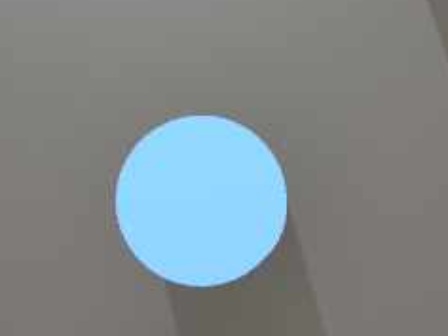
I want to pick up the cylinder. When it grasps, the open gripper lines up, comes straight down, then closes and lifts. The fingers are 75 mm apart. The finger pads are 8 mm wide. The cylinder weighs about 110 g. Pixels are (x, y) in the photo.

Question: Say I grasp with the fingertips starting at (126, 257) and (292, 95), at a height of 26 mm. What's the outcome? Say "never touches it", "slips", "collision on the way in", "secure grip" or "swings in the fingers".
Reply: secure grip
